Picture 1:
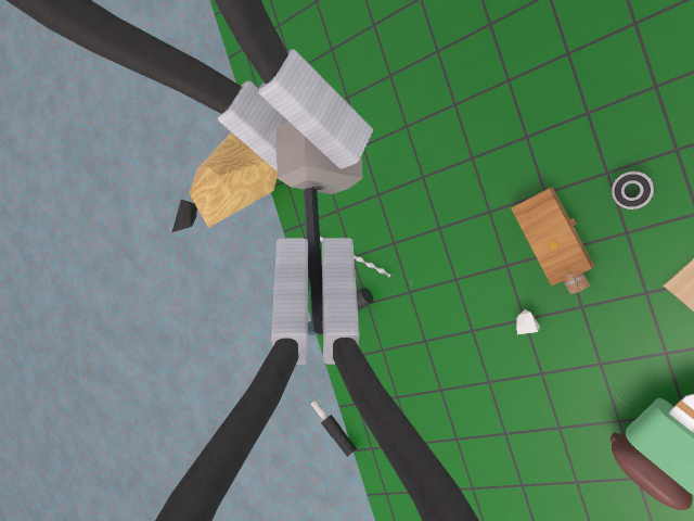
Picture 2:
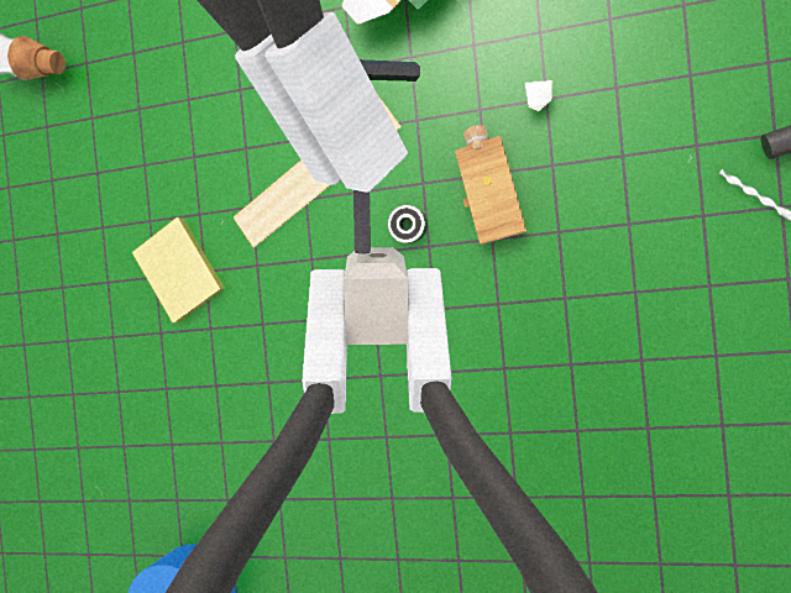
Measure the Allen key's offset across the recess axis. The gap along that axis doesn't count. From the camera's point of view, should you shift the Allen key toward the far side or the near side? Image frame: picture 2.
The far side

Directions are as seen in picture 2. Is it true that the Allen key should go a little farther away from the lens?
Yes

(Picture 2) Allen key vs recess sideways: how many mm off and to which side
3 mm, left

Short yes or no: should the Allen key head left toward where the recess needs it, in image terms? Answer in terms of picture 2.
No

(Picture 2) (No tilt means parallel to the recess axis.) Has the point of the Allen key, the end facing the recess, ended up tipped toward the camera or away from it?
Toward the camera

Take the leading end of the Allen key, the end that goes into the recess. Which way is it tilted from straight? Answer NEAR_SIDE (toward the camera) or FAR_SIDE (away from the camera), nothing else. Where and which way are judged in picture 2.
NEAR_SIDE

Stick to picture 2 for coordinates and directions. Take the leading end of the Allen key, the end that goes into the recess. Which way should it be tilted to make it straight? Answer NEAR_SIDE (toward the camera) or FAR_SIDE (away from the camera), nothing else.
FAR_SIDE
